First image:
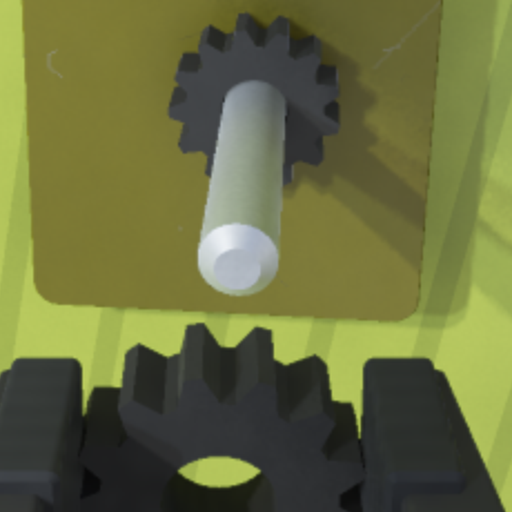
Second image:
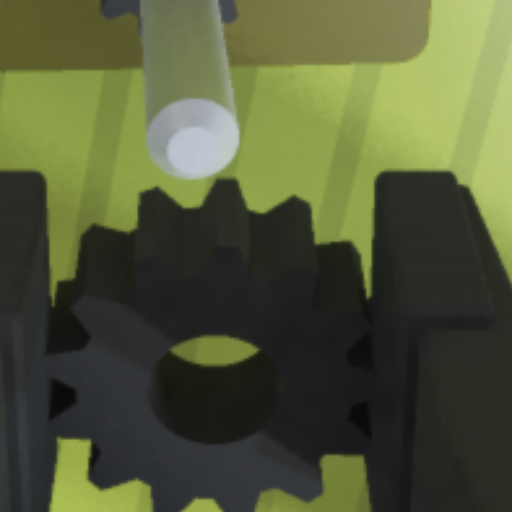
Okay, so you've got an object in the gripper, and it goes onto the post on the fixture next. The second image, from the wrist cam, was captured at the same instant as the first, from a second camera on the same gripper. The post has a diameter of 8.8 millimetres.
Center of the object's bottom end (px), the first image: x=219, y=442
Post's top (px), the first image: x=237, y=269
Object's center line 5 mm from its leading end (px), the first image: x=219, y=481
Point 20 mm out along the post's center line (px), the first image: x=224, y=384
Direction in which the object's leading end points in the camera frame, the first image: [0.00, -0.32, 0.95]
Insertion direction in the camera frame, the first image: [0.07, -0.32, 0.94]
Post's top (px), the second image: x=194, y=150
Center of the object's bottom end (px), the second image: x=214, y=314
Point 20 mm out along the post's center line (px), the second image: x=208, y=294
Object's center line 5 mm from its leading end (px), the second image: x=214, y=362
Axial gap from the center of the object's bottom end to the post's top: 25.1 mm
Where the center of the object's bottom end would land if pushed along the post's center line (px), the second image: x=195, y=129
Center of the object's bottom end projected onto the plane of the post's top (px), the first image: x=236, y=287
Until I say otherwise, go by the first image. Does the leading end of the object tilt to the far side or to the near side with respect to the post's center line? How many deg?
Far side, 0.6 deg
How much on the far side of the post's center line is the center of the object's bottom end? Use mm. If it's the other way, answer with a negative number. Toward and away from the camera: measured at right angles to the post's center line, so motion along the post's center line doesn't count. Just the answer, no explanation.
+2.2
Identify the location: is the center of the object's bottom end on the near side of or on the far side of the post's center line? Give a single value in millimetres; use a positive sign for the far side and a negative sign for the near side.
+2.2
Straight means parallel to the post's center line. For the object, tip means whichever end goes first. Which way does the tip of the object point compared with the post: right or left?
Left
